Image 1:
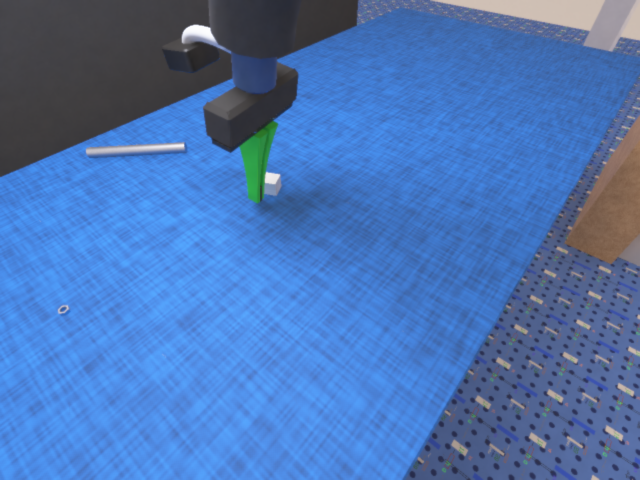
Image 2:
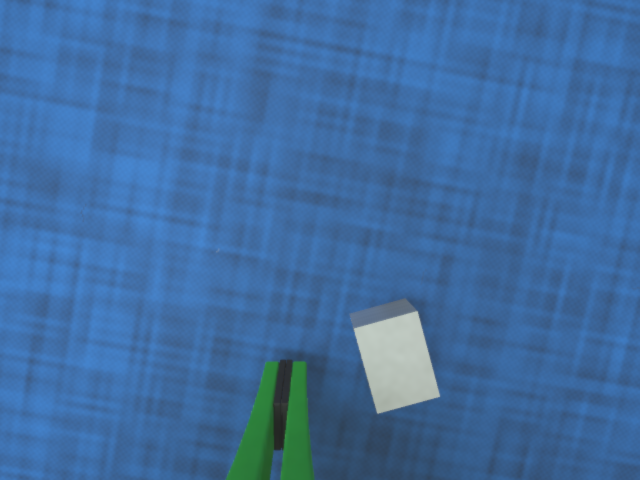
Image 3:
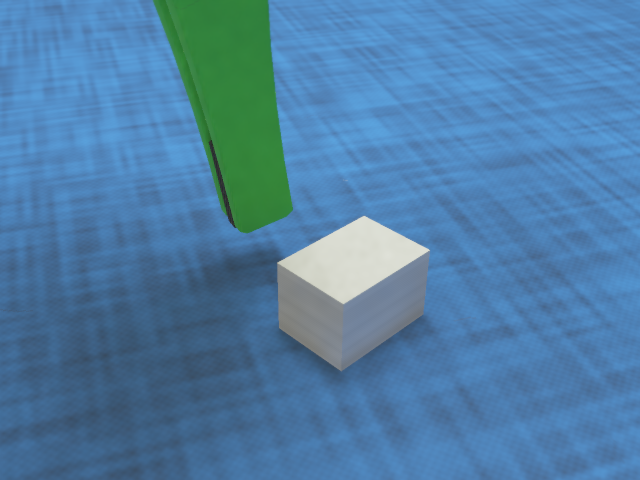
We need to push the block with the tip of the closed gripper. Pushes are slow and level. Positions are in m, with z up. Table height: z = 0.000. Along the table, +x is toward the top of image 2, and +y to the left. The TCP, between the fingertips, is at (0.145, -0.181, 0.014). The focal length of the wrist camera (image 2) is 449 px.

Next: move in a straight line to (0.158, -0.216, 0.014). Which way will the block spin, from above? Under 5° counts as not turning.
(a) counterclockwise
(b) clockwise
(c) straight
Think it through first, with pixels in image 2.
The push goes from (286, 379) to (381, 345).
In image 2, it goes mostly right.
The center of mass is at (392, 352). Projected to the push's height, it's at (394, 356).
The push's line passes above the center of mass.
Pushing right, above the center of mass, turns it clockwise.
Answer: b

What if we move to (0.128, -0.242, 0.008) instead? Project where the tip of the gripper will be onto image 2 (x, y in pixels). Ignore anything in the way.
(448, 417)

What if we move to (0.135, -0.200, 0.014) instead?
(338, 407)

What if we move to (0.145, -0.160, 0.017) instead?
(225, 382)

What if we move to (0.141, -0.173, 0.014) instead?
(264, 390)

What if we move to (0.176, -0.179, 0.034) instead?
(273, 308)

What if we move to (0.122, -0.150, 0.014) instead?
(200, 441)

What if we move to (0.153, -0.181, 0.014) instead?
(286, 357)
